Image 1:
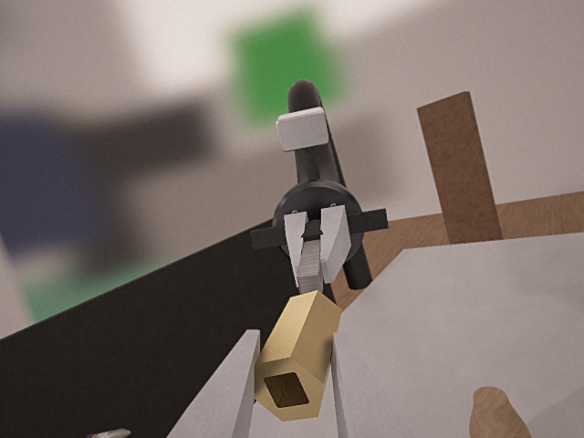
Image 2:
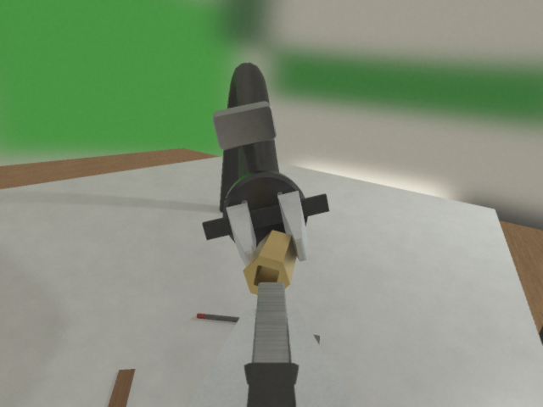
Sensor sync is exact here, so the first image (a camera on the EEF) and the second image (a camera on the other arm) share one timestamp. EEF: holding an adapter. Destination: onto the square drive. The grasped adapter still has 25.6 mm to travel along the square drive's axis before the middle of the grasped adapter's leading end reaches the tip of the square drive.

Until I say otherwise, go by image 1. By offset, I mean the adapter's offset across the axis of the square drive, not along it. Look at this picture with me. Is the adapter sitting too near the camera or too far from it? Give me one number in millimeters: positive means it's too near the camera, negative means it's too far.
-3.6 mm
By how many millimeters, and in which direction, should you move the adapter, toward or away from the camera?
3.6 mm toward the camera
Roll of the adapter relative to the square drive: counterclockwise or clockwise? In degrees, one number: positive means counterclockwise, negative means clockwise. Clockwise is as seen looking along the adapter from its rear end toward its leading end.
12.4
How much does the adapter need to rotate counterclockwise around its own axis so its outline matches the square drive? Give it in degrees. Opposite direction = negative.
-12.4
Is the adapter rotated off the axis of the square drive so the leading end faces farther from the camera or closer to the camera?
Closer
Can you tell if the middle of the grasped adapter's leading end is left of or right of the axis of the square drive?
Right
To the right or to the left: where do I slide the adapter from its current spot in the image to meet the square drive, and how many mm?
To the left, 4.1 mm
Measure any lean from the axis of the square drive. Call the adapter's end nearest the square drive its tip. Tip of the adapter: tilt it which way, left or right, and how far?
8.9° to the left
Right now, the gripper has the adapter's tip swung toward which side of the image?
Right
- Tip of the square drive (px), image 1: (309, 284)
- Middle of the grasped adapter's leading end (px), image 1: (314, 316)
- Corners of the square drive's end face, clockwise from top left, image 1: (298, 277), (317, 274), (320, 292), (301, 294)
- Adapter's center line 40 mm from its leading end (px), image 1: (292, 374)
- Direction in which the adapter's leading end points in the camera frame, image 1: [0.26, -0.28, 0.92]
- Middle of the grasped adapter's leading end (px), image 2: (266, 277)
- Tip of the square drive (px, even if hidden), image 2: (271, 292)
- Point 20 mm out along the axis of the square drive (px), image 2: (271, 274)
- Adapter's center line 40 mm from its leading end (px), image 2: (276, 252)
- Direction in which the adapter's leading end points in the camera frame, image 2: [-0.16, 0.22, -0.96]
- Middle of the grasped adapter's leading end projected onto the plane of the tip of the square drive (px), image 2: (265, 301)
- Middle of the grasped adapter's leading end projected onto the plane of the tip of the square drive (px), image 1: (316, 291)
